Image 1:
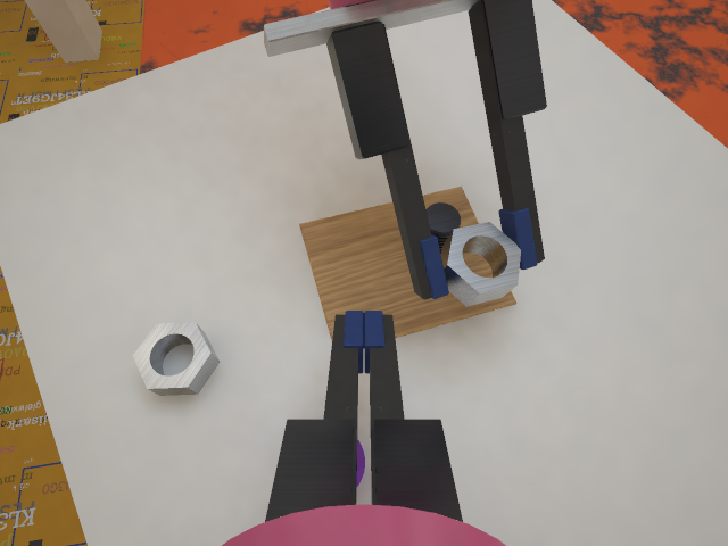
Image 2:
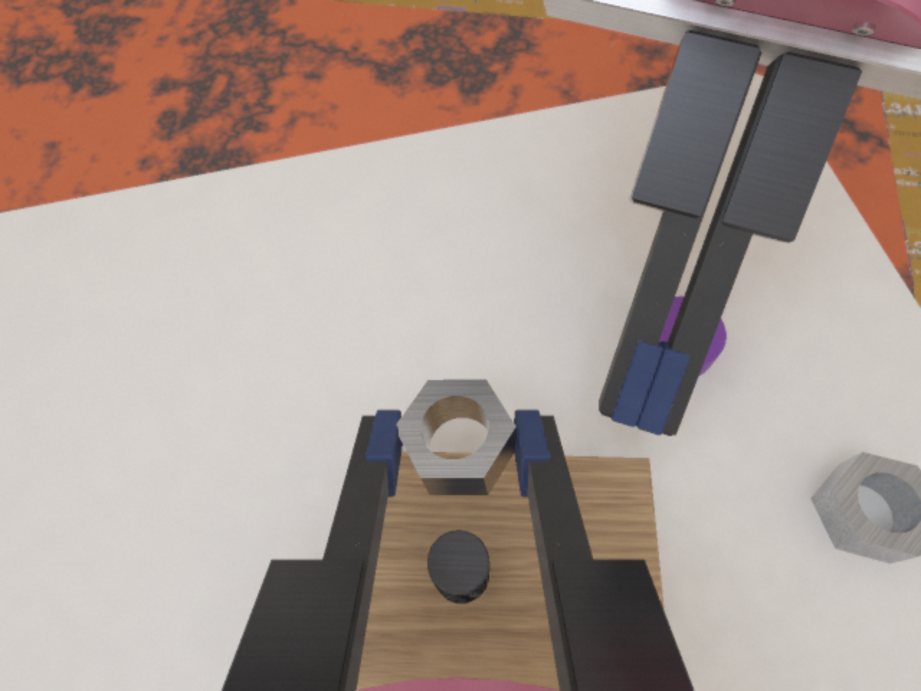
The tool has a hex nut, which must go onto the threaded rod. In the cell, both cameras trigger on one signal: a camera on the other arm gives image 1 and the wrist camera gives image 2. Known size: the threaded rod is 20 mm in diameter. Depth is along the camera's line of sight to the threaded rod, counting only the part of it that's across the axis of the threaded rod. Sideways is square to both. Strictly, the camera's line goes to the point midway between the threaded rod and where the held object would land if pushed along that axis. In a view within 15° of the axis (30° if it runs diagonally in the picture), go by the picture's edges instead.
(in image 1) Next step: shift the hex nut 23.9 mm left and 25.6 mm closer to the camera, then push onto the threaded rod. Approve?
No. That move goes the wrong way. Tilt the hex nut's tail end 6° left, pivoting on its lower end. Shift the hex nut 23.9 mm left and 25.6 mm farther from the camera. Then guide it straight on.
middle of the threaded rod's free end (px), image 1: [442, 217]
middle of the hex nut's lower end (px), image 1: [471, 271]
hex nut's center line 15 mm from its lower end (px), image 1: [483, 258]
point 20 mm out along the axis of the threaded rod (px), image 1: [450, 194]
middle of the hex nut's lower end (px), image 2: [460, 447]
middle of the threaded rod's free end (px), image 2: [458, 561]
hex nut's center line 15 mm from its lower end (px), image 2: [455, 429]
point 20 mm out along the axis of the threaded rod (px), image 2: [455, 551]
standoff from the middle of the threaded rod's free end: 4.7 mm
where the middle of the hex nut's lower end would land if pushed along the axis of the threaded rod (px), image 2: [461, 451]
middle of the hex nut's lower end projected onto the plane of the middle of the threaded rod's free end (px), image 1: [469, 276]
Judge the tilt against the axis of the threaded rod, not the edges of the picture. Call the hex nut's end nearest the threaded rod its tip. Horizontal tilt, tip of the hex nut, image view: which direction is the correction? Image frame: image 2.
Left
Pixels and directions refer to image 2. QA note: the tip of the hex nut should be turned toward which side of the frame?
Left
